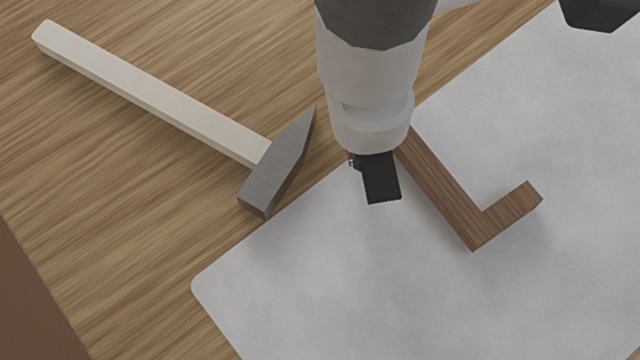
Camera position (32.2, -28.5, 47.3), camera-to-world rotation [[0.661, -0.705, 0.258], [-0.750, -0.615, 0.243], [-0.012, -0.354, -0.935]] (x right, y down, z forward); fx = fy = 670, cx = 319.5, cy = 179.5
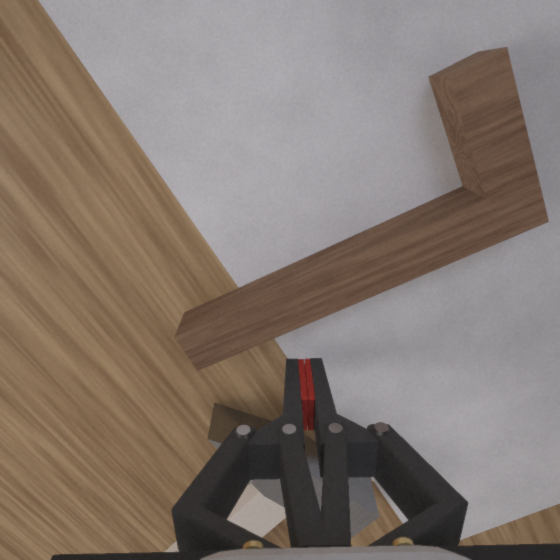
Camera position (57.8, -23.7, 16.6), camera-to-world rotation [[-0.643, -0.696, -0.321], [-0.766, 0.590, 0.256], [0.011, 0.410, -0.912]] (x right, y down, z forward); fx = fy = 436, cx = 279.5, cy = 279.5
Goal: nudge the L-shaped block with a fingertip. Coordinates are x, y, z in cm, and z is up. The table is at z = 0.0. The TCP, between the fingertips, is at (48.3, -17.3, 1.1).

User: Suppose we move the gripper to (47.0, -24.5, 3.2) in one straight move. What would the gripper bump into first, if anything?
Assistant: Nothing
